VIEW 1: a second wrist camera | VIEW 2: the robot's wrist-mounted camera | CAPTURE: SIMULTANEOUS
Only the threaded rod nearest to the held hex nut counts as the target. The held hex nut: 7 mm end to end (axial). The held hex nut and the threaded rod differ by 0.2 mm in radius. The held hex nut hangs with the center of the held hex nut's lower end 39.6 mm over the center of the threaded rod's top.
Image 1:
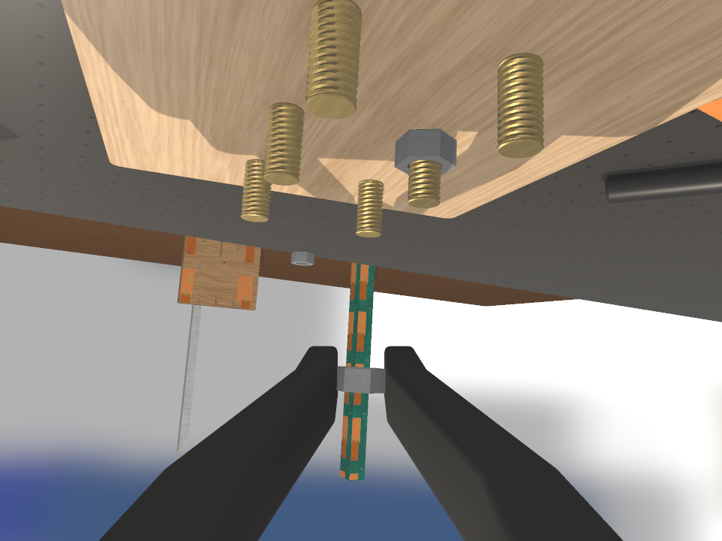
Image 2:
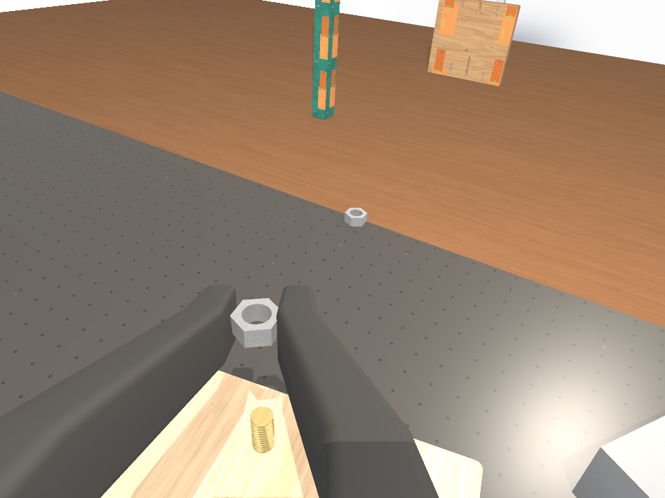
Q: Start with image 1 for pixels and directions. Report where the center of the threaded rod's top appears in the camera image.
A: (368,234)
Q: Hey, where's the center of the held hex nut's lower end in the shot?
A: (361,367)
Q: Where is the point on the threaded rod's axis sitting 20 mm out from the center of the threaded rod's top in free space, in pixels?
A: (365,300)
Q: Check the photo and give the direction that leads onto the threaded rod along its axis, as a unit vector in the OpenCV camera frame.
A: [0.05, -0.98, 0.17]
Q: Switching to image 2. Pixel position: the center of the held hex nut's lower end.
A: (257,331)
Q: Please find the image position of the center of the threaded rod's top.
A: (261,415)
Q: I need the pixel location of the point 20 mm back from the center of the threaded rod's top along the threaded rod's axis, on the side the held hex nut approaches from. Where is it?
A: (259,376)
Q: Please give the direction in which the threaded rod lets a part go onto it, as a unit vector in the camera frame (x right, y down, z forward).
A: [-0.05, 0.82, 0.57]
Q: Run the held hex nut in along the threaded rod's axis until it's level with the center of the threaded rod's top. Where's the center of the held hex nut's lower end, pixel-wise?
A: (261,415)
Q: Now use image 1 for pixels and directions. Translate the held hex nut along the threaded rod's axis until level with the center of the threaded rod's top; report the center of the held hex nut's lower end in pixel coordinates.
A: (368,234)
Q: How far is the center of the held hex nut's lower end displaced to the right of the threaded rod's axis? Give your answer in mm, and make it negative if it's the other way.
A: 0.0
